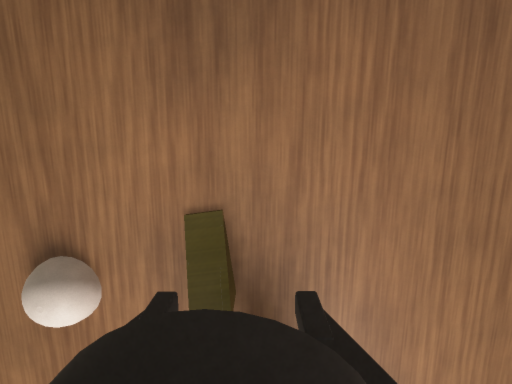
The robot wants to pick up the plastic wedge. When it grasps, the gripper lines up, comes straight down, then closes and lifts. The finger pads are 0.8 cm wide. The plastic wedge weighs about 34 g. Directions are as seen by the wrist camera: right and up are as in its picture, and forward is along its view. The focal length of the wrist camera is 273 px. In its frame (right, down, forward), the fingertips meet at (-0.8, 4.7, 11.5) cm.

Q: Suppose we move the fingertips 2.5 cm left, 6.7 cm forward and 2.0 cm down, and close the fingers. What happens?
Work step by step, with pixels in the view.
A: Open fingertips: (169, 292) and (242, 292)
Their height above the table: 3.4 cm
Way in: clear.
Between the pads: nothing. They close 0.7 cm short of it.
Answer: The fingers miss it, and close on air.

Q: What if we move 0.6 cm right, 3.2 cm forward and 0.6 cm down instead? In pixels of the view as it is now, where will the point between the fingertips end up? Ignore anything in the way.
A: (252, 289)

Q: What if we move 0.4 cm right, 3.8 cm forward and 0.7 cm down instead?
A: (248, 287)

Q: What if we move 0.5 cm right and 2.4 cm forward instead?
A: (249, 283)

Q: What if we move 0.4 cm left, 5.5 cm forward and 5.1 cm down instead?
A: (235, 348)

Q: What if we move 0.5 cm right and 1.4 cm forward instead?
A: (248, 289)

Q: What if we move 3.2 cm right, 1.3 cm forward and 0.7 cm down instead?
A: (306, 307)

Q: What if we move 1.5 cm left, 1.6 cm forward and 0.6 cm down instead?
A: (207, 300)
